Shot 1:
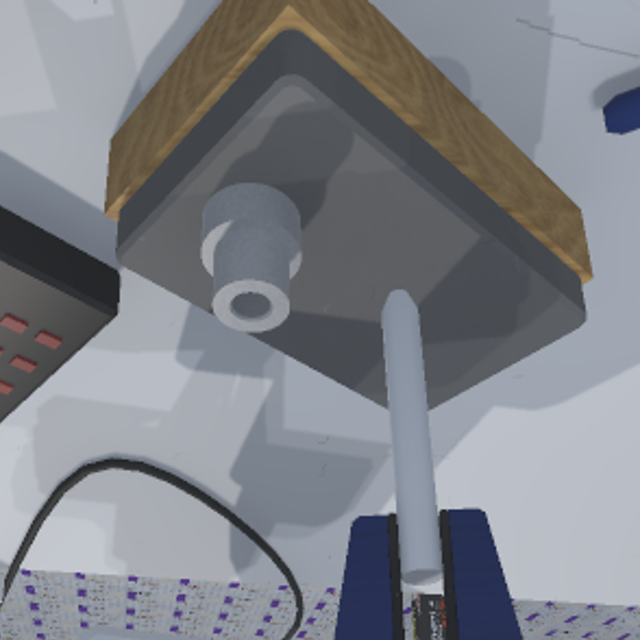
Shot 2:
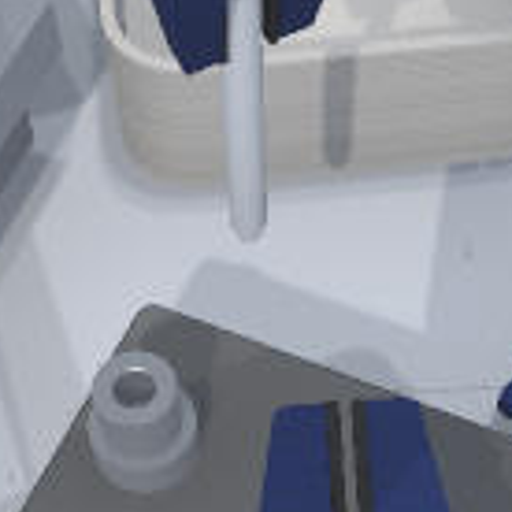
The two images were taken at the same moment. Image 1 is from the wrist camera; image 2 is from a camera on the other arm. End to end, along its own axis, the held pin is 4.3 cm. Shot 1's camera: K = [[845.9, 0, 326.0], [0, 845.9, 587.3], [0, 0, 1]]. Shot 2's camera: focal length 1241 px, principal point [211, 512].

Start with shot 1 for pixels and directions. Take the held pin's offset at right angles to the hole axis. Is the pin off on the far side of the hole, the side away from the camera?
No

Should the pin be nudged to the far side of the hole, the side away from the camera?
Yes
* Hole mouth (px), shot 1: [251, 307]
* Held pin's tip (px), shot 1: [398, 296]
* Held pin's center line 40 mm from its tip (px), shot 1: [420, 555]
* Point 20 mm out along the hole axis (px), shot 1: [250, 415]
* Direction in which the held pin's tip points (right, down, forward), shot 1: [-0.04, -0.92, 0.38]
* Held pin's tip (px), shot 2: [249, 235]
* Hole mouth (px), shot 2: [134, 387]
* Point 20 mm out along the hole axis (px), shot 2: [116, 306]
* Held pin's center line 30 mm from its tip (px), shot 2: [241, 72]
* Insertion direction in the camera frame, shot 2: [0.06, 0.42, 0.90]
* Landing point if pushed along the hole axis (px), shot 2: [251, 275]
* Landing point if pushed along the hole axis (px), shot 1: [394, 244]

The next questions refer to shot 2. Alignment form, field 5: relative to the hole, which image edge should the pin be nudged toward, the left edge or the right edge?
Left edge
